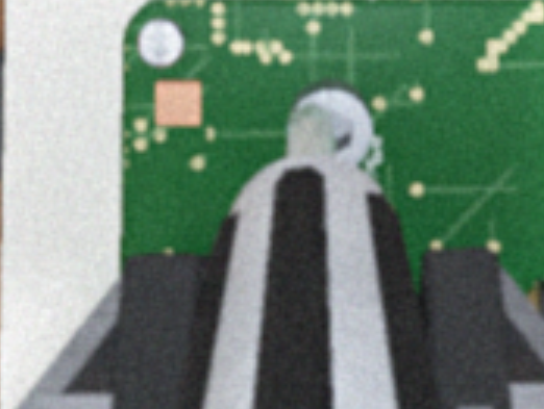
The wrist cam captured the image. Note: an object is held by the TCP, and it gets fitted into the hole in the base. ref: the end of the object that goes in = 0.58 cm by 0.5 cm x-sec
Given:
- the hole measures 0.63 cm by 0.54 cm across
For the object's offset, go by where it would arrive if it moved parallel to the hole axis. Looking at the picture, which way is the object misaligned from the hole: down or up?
Up

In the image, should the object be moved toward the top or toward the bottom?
Bottom

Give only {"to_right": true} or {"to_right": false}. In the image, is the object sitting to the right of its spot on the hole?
{"to_right": false}

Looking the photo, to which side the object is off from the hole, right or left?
Left

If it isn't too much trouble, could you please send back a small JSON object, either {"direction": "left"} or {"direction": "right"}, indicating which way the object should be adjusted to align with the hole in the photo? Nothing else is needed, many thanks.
{"direction": "right"}
